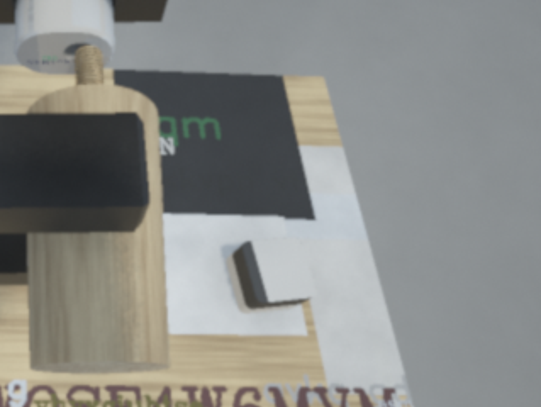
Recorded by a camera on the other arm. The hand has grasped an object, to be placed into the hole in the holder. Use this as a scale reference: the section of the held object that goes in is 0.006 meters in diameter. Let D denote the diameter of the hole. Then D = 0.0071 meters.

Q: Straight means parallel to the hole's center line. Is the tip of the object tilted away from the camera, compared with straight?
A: Yes
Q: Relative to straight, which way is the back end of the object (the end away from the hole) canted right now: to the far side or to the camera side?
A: Camera side
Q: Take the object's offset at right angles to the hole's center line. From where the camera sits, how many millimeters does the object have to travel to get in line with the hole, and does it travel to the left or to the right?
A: 1.8 mm, to the left
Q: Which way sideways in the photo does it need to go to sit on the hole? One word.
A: left
